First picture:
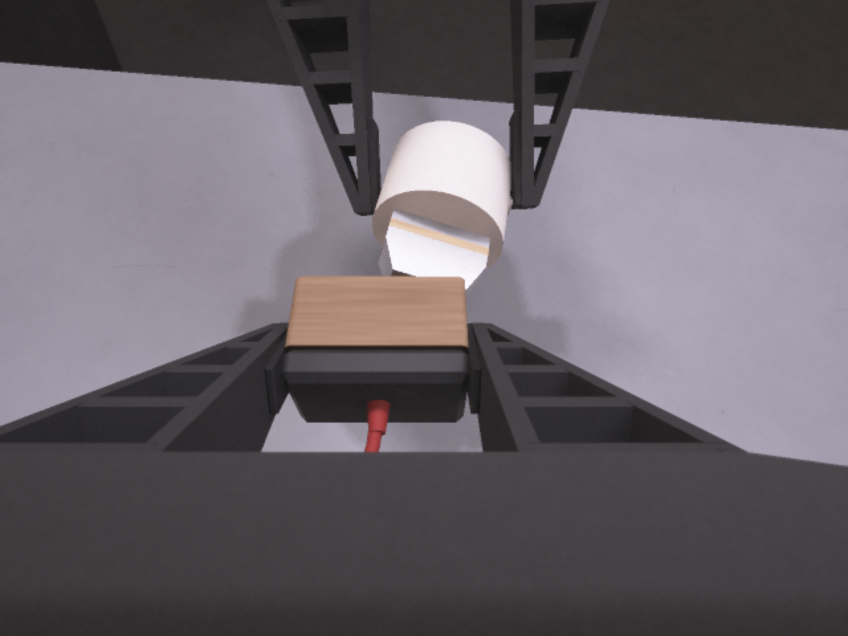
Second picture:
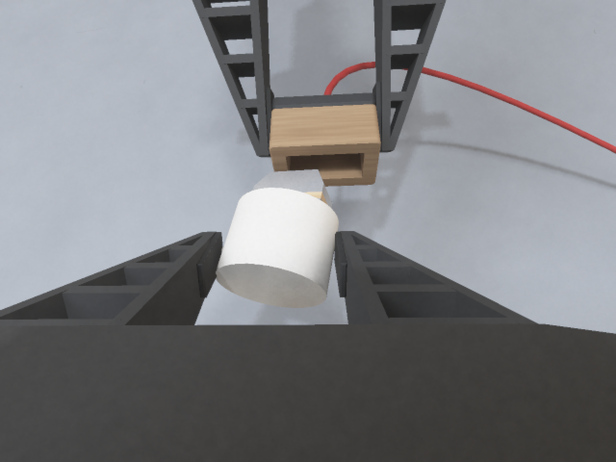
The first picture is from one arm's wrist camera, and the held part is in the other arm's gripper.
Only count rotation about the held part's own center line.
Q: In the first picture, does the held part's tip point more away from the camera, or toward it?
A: toward

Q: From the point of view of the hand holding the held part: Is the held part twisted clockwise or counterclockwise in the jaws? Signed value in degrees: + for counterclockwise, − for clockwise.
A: +17
